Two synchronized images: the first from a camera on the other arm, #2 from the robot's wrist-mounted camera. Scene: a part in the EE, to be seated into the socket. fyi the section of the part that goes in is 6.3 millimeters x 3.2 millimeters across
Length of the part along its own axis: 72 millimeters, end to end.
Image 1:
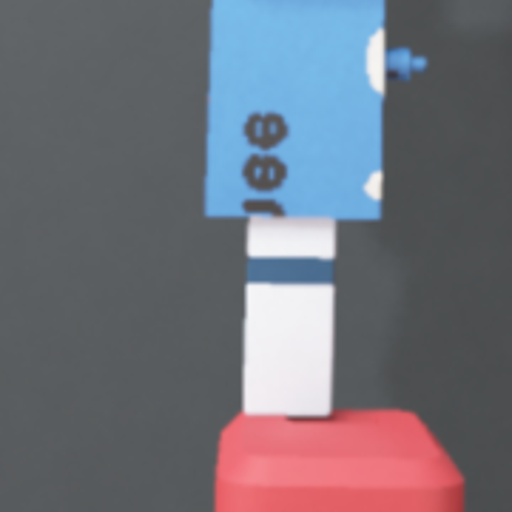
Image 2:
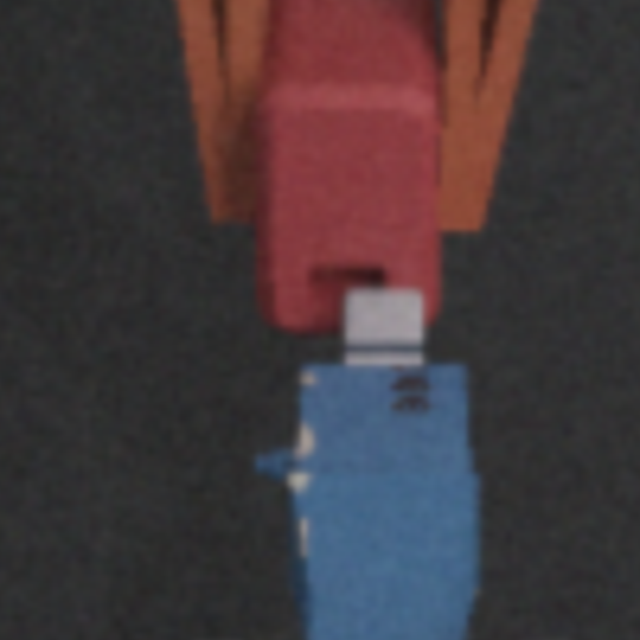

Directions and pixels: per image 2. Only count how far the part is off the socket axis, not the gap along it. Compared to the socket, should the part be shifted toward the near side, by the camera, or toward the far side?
Toward the near side, 2.2 mm.
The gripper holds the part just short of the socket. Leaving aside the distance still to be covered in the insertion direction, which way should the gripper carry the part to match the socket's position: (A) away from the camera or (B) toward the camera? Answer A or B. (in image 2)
B
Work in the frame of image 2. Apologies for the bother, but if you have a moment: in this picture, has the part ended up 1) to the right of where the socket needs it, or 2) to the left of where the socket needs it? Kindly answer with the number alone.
1
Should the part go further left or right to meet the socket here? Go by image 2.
left
